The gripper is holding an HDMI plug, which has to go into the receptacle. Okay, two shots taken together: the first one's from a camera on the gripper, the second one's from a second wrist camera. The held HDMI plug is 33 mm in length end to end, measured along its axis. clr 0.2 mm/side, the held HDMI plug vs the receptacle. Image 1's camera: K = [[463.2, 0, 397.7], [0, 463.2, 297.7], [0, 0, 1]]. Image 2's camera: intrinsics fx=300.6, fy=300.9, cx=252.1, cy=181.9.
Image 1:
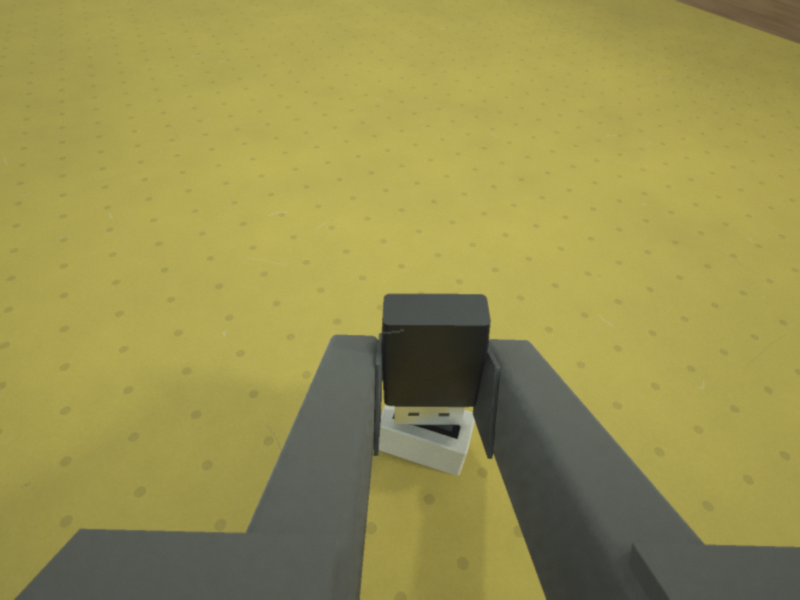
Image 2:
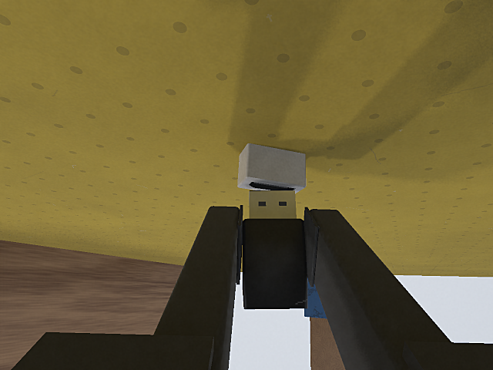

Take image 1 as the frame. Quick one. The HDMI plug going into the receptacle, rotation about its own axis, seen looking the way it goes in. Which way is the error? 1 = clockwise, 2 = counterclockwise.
2

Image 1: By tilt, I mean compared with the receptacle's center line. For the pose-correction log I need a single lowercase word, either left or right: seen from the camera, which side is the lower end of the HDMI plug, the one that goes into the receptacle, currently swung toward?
right

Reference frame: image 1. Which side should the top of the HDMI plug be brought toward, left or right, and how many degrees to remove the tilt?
Right, 3°

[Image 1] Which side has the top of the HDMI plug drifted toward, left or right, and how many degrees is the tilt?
Left, 3°
